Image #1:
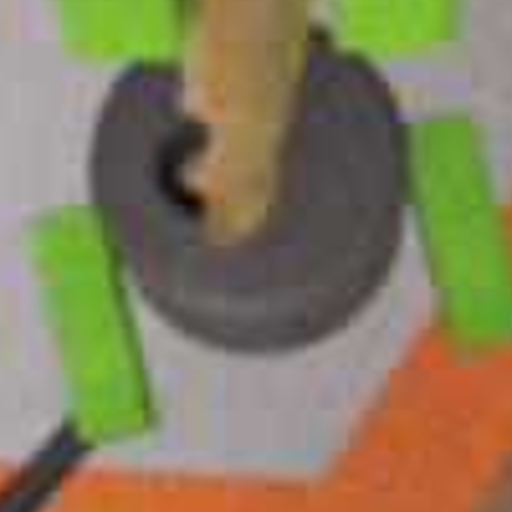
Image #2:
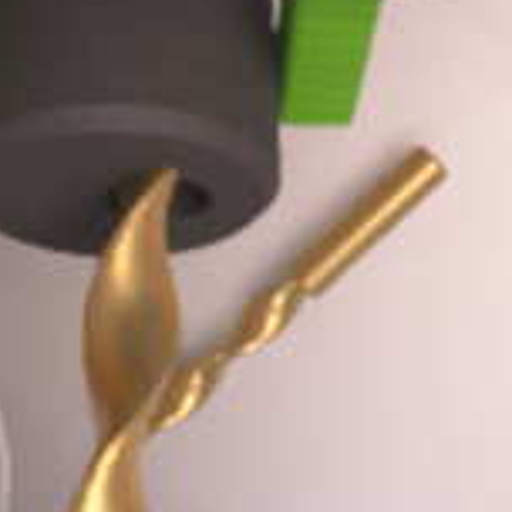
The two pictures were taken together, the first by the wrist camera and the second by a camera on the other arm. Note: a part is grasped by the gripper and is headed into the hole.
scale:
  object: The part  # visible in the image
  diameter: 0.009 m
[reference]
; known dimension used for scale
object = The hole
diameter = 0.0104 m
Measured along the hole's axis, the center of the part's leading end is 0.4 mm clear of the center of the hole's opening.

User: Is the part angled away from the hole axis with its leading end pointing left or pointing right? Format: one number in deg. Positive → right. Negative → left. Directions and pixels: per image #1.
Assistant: -5.2
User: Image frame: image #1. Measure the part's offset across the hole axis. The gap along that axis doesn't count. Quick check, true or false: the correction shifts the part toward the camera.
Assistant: False
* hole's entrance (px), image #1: [207, 165]
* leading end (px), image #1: [226, 205]
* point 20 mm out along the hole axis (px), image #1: [189, 108]
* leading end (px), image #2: [148, 184]
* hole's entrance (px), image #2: [157, 201]
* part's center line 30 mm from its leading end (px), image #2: [113, 495]
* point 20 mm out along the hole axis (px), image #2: [156, 398]
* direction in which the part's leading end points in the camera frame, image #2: [0.10, -0.96, 0.27]
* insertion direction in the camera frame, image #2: [0.01, -0.97, 0.26]
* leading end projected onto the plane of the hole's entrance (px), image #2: [148, 181]
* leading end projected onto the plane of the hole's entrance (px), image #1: [226, 206]
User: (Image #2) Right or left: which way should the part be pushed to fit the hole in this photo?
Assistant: It should be pushed to the right.
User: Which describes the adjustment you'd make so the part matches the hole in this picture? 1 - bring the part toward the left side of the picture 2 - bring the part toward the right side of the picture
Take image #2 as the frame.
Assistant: 2
